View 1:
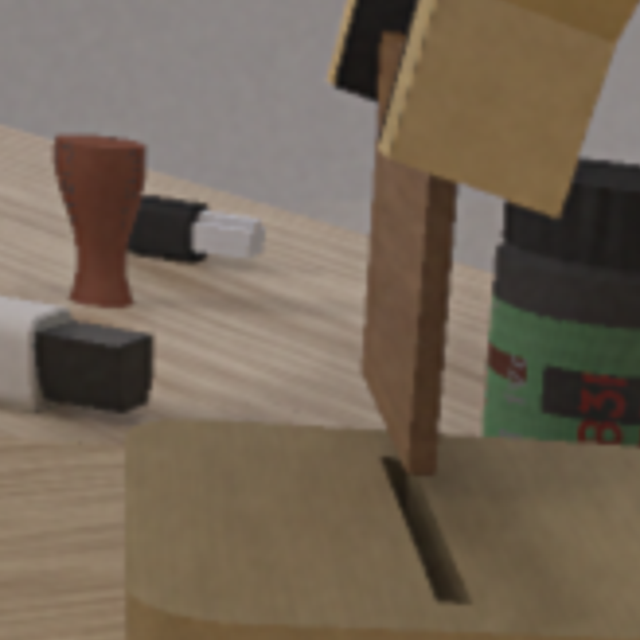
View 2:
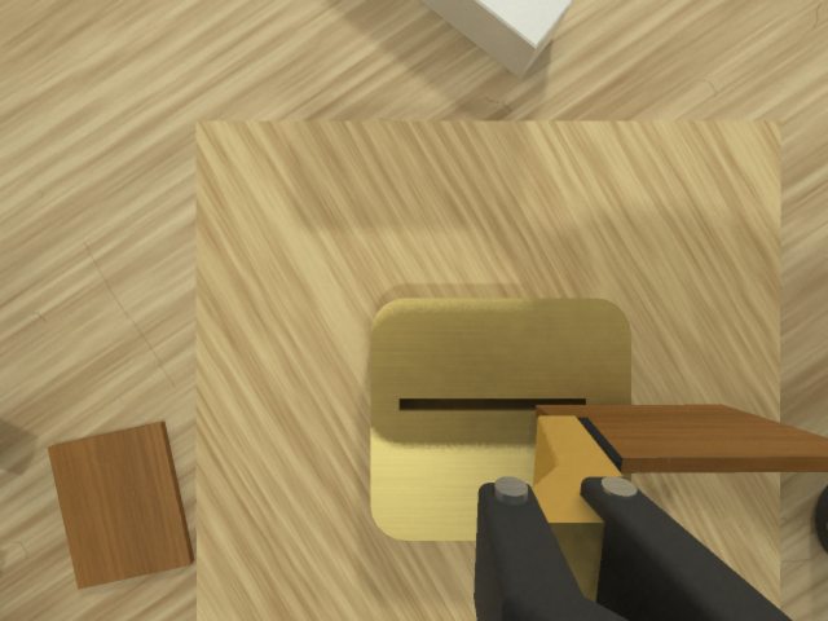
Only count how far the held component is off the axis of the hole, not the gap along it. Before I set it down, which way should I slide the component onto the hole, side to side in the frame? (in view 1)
Right
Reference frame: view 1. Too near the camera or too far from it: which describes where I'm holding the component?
Too far from it.
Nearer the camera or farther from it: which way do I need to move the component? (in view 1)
Nearer the camera.
